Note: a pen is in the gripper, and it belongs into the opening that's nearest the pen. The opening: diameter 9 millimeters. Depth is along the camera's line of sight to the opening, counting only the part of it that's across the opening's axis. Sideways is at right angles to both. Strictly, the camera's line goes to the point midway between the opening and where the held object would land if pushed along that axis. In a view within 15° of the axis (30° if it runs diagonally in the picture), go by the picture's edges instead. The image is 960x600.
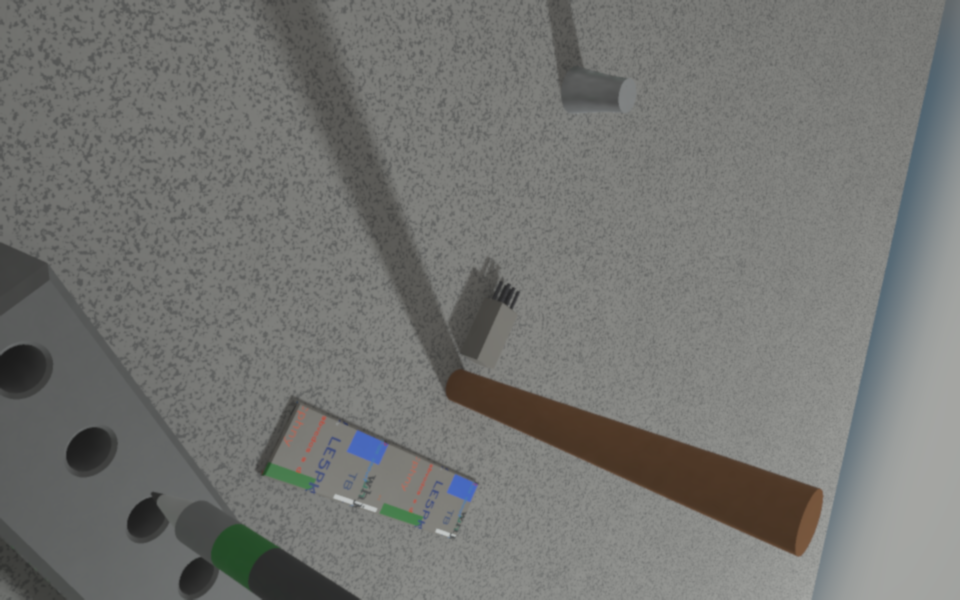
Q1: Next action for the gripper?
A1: It's lined up and straight, so guide it straight in.
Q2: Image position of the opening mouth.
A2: (91, 450)
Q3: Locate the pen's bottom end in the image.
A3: (152, 493)
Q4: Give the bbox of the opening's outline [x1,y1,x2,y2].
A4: [68, 428, 113, 473]
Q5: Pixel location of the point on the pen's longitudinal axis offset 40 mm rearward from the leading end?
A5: (299, 592)
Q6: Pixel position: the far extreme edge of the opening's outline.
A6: (107, 461)
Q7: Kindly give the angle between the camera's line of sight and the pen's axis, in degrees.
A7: 41°
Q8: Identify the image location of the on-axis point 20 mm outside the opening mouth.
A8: (147, 488)
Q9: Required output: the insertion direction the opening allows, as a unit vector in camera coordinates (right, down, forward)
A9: [-0.77, -0.24, 0.59]
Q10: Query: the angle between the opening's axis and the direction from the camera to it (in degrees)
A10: 36°
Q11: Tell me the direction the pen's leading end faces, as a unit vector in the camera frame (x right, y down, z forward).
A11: [-0.77, -0.24, 0.59]
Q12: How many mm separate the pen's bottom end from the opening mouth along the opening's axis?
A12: 21.9 mm
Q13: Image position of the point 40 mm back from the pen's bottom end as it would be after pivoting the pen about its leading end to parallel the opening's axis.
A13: (298, 592)
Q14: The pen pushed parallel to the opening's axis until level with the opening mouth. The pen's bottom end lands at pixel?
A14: (90, 451)
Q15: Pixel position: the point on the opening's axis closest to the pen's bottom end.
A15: (153, 493)
